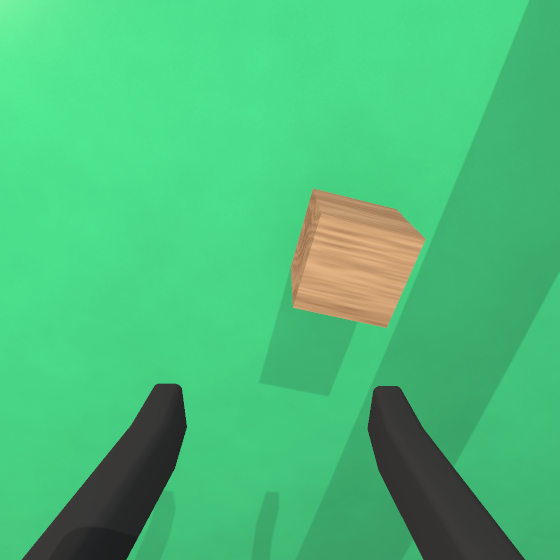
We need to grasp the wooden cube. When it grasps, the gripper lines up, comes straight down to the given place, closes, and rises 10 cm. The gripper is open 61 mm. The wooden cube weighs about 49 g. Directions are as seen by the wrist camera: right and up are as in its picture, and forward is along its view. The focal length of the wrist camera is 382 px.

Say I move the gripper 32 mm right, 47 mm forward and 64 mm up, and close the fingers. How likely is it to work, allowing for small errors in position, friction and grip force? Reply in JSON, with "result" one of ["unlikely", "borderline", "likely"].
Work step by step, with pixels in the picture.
Open fingertips: (281, 232) and (417, 233)
Their height above the table: 24 mm
Way in: clear.
The fingers overlap it by 20 mm from their tips.
Width at the pads: 46 mm
Once gripped, the pads press on it about 5° from head-on.
Weight: about 49 g
Center of mass: (348, 255), 13 mm horizontally from the middle of where it's gripped
The pads can hold that.
Answer: {"result": "likely"}
